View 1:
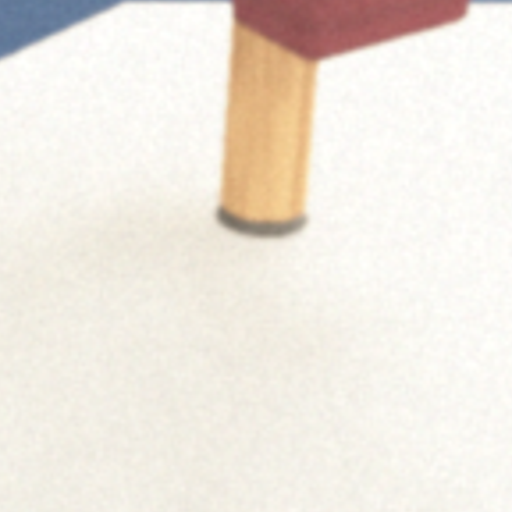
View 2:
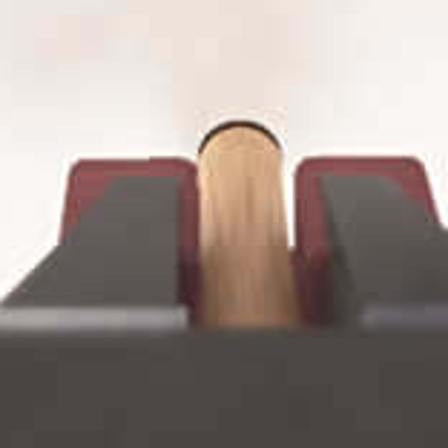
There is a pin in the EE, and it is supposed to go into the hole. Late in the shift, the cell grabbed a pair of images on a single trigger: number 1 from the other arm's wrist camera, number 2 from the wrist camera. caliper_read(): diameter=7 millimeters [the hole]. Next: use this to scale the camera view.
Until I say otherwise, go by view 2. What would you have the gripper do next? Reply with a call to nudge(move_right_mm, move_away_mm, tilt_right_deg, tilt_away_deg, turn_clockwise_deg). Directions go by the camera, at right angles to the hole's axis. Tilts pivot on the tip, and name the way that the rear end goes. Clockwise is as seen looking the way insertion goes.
nudge(0.0, 0.0, 0, 0, 0)
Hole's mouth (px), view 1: [262, 216]
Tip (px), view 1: [263, 200]
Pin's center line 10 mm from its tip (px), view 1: [272, 76]
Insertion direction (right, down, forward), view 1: [-0.10, 0.85, 0.52]
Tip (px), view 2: [240, 166]
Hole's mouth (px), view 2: [239, 160]
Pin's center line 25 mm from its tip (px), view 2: [249, 304]
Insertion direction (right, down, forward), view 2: [0.01, -0.41, 0.91]
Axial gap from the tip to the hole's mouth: 1 mm
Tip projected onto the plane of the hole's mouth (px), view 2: [239, 160]
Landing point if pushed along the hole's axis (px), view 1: [262, 216]
